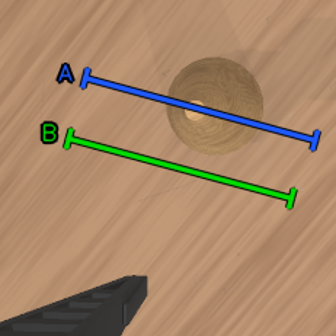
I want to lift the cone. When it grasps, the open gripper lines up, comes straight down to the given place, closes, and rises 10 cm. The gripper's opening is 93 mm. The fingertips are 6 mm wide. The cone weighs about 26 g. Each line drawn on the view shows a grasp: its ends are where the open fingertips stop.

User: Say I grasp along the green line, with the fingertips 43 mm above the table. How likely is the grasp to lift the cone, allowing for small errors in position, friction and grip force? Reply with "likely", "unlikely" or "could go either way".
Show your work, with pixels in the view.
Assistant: Open fingertips: (68, 138) and (291, 198)
Way in: clear.
Between the pads: nothing. They close 12 mm to the side of it.
Answer: unlikely
